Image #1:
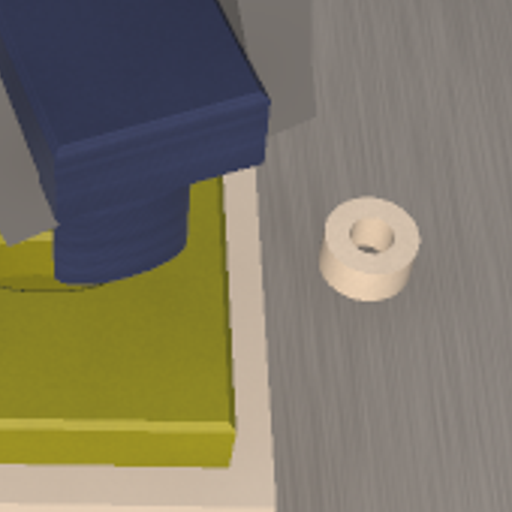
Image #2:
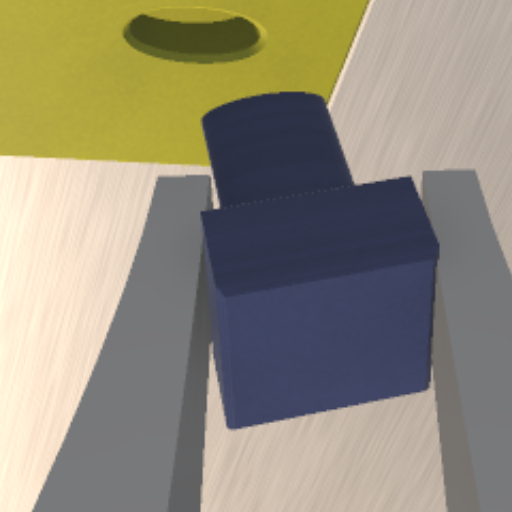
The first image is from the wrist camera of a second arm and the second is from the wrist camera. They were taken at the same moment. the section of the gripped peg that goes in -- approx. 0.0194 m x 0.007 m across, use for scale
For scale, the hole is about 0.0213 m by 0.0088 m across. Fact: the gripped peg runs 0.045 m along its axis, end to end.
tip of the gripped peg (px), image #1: [120, 257]

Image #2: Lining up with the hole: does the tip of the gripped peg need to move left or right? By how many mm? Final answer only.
left, 6 mm

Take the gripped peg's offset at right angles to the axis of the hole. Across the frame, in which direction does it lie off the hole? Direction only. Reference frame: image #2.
right

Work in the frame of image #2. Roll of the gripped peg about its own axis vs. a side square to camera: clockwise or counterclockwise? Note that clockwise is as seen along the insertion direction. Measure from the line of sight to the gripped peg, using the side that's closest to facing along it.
clockwise
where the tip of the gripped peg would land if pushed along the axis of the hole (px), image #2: [249, 71]

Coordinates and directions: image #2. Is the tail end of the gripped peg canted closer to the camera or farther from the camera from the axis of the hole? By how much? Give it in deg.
closer, 1.3°
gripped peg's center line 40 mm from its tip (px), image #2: [323, 317]

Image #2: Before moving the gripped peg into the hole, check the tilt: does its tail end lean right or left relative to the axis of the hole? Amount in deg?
left, 2.4°

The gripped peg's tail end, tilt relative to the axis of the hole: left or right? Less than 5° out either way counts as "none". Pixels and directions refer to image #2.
none
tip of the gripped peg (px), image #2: [263, 111]
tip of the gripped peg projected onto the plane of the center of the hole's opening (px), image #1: [116, 298]

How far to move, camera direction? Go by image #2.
10 mm toward the camera.

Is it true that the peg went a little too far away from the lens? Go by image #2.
Yes

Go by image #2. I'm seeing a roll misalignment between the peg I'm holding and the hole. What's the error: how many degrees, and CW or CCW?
18.8° CCW

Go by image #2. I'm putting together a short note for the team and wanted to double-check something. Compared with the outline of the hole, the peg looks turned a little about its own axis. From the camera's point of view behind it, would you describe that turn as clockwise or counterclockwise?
Counterclockwise
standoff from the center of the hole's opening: 10 mm
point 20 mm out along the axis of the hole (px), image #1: [47, 175]
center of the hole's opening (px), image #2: [197, 35]
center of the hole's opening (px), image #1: [43, 261]
